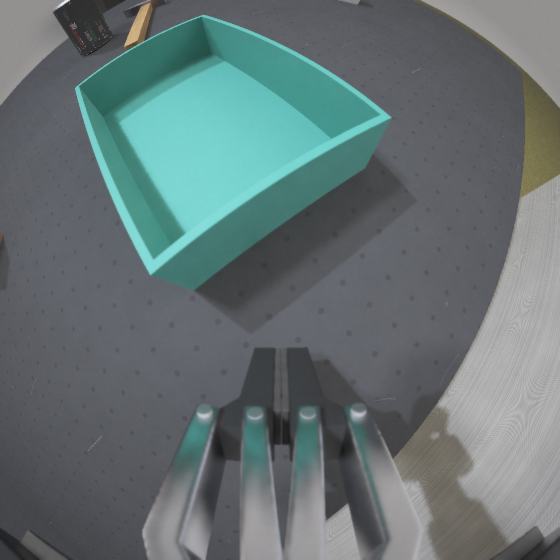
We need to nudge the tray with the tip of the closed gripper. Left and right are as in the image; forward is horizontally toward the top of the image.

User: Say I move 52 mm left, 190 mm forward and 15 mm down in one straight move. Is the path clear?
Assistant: No.
